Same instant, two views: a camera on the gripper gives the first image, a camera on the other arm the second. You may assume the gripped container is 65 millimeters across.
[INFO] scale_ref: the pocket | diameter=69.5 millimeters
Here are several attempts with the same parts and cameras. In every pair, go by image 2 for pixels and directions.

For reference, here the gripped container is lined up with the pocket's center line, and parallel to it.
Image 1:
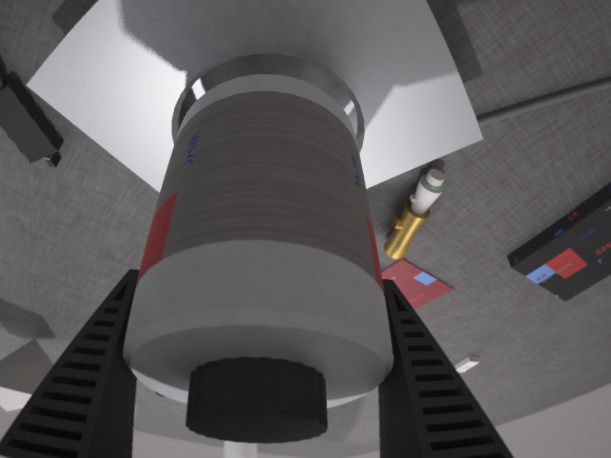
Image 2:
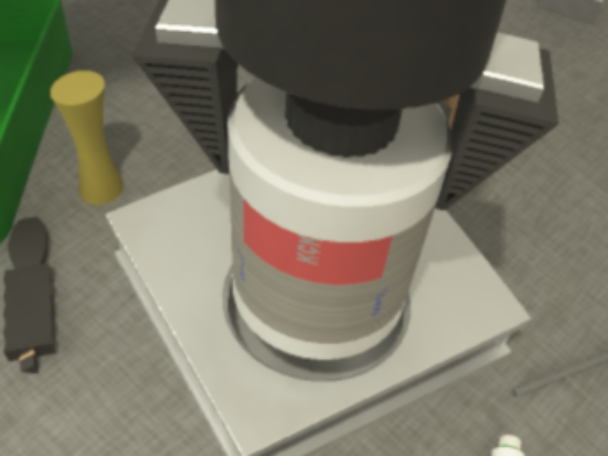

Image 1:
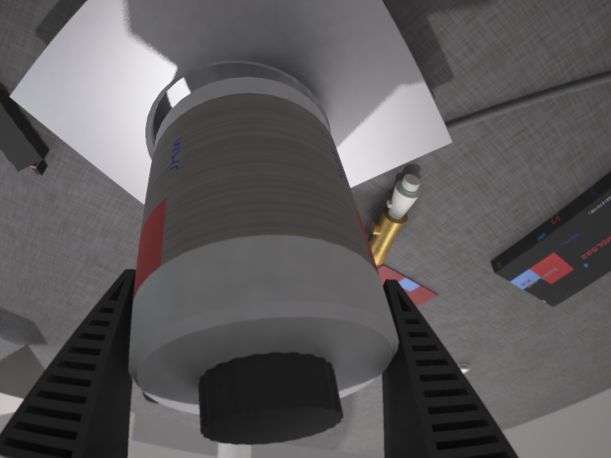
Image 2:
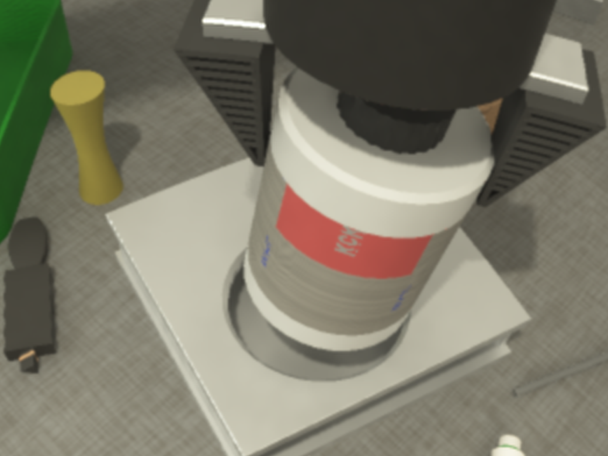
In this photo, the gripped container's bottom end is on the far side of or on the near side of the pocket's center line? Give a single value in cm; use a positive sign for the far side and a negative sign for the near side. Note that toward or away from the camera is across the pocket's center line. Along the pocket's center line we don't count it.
0.34

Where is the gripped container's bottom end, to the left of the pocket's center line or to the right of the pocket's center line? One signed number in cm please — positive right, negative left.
0.32

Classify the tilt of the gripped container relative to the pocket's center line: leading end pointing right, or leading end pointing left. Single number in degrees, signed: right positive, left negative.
-7

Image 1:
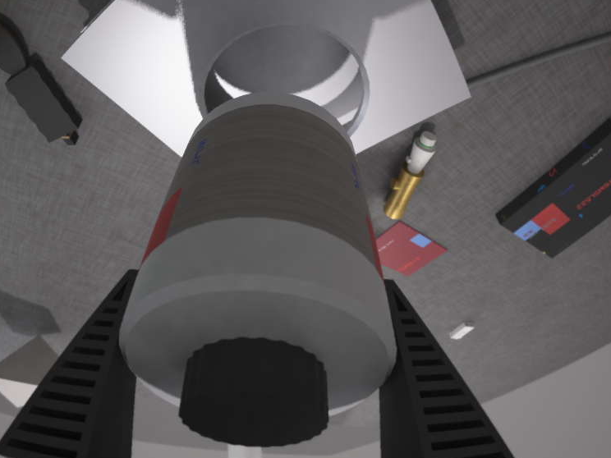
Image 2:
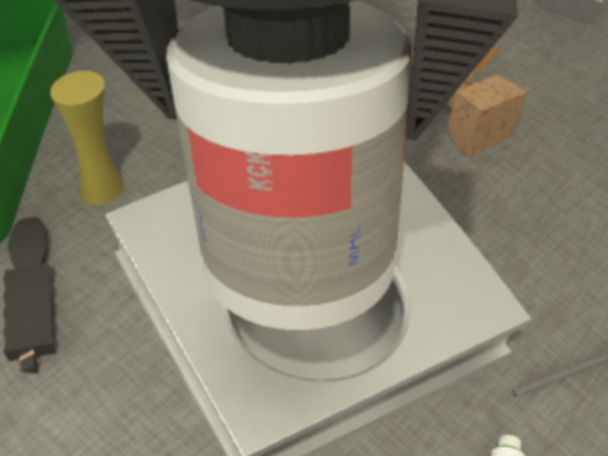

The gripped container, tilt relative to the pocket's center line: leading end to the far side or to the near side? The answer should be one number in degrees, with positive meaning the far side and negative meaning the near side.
-9

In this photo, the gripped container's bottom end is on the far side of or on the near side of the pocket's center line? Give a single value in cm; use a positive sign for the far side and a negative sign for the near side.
-0.94

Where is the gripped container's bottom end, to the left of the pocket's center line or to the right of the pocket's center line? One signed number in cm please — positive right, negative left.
-0.81

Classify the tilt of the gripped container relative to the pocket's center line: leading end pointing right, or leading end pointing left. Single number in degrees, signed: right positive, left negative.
6

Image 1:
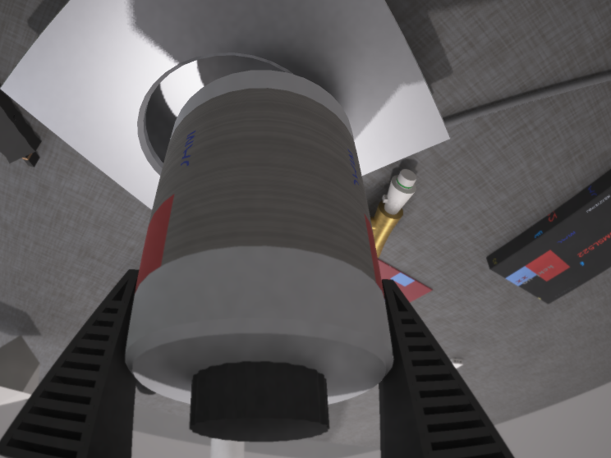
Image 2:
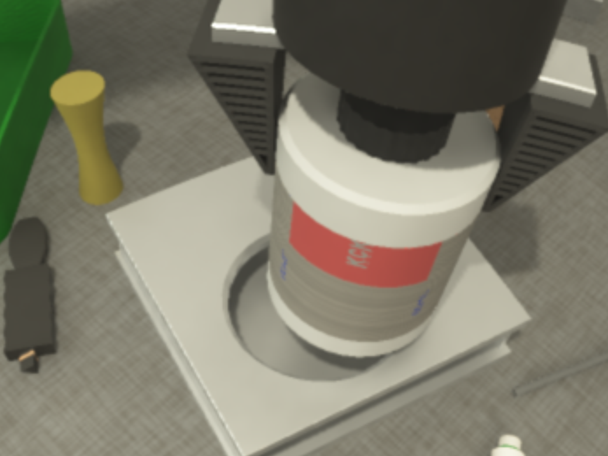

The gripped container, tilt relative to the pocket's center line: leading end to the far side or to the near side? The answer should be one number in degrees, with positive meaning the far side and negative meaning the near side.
2

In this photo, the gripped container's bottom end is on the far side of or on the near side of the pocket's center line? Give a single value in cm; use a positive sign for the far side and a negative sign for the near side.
0.42

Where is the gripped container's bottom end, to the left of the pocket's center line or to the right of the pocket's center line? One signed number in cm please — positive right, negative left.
1.23

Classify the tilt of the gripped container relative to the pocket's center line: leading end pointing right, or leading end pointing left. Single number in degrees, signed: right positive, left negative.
-1

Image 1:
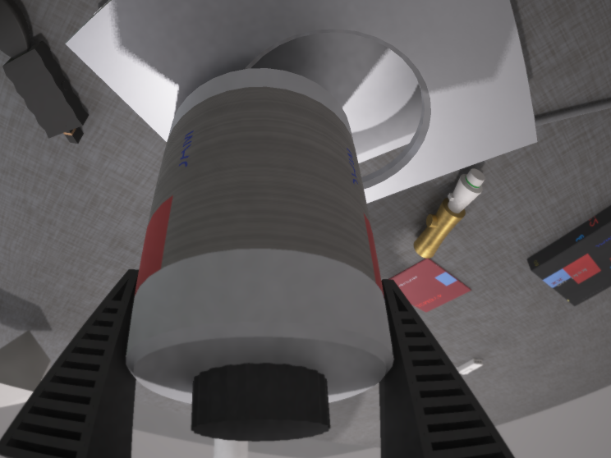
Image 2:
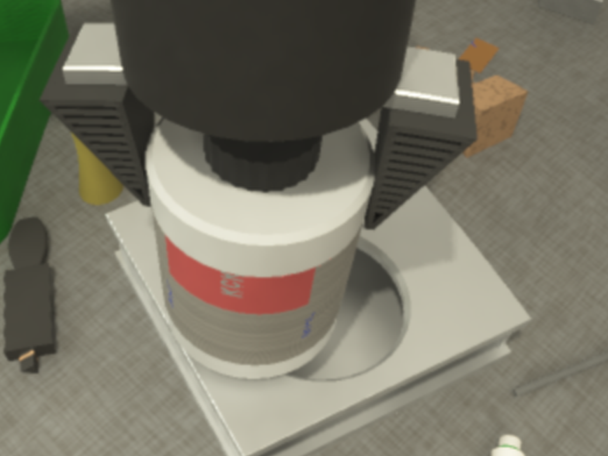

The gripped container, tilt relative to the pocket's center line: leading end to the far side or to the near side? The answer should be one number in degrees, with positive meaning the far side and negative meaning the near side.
3

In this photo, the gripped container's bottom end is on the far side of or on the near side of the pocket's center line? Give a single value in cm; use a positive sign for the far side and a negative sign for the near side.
-0.73

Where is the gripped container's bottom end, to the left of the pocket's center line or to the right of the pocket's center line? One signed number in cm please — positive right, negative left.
-2.48

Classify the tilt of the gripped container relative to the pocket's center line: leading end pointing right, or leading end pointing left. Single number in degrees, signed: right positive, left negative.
-2
